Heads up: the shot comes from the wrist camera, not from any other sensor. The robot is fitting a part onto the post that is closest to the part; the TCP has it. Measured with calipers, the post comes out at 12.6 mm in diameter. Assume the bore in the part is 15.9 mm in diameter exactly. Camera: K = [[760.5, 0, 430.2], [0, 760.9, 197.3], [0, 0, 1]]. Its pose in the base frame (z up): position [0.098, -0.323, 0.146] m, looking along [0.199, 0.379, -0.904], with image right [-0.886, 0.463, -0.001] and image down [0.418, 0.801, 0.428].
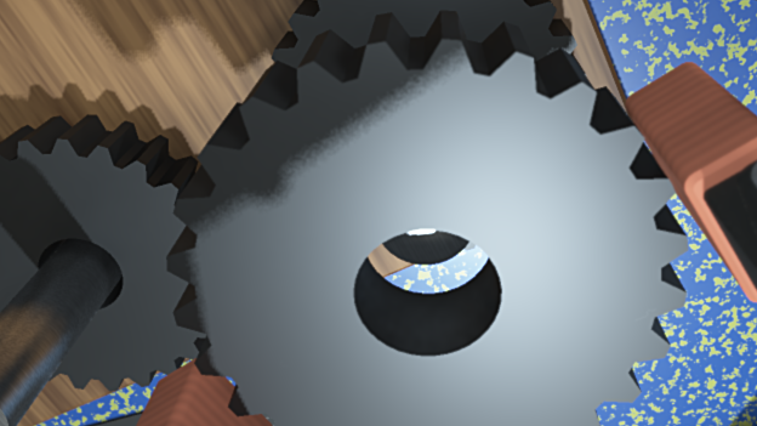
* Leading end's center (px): [428, 237]
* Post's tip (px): [425, 221]
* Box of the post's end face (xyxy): [374, 175, 475, 265]
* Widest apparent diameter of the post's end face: 101 px
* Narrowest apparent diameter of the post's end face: 90 px
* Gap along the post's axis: 2.0 mm
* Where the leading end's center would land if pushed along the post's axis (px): [428, 230]
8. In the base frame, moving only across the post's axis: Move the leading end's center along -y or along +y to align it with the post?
-y
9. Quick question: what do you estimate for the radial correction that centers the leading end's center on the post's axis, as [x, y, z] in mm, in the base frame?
[-0.2, -1.3, 0.0]
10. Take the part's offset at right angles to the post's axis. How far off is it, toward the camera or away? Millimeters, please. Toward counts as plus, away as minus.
-1.2 mm
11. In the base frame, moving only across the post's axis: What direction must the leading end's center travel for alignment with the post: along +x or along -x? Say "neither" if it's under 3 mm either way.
neither
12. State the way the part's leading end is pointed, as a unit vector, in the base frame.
[0.00, 0.00, -1.00]
